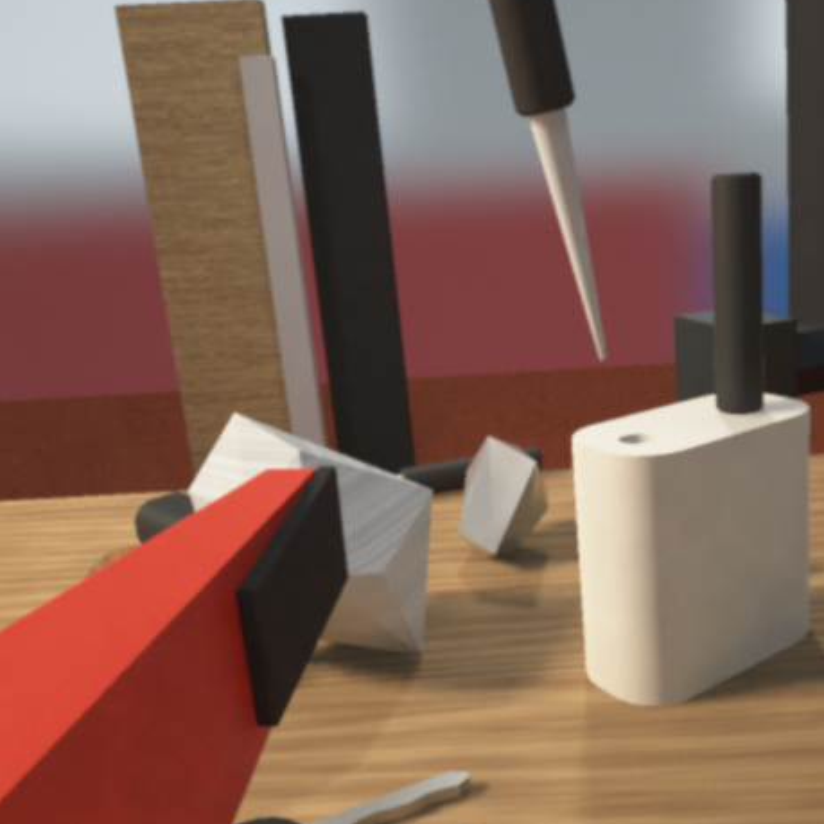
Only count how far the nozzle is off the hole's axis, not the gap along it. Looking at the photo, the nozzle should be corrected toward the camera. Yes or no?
No

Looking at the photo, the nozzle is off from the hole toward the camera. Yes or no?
Yes

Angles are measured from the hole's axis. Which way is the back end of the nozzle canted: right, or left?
It's canted left.

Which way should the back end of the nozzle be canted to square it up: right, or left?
It should be canted right.

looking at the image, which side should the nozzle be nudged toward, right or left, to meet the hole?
right

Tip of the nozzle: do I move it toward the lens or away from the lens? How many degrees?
Toward the lens, 11°

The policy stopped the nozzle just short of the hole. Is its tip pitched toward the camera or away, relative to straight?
Its tip is pitched away from the camera.

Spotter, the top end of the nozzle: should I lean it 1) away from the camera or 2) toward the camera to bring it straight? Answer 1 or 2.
1
